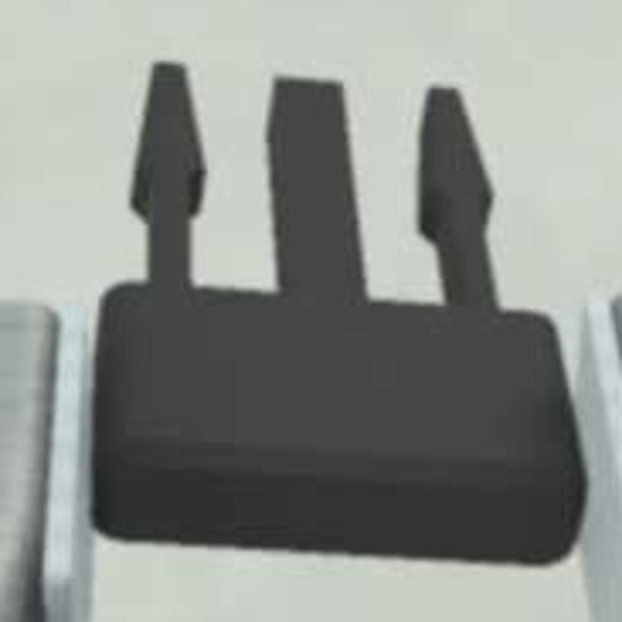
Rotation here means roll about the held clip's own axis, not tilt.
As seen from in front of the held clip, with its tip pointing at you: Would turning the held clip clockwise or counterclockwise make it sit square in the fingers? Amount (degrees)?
clockwise, 8°
